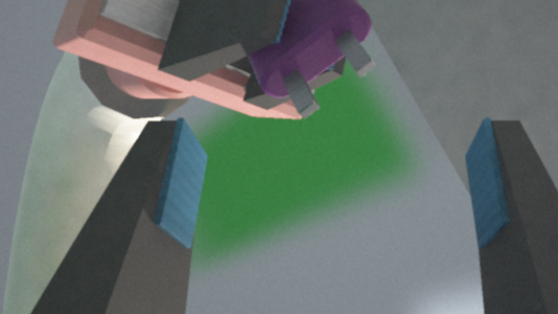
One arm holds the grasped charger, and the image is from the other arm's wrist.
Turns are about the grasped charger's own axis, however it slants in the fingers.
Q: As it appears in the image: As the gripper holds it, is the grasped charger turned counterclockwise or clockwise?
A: Clockwise

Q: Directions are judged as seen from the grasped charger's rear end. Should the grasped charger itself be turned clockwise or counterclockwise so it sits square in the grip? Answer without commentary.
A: Clockwise
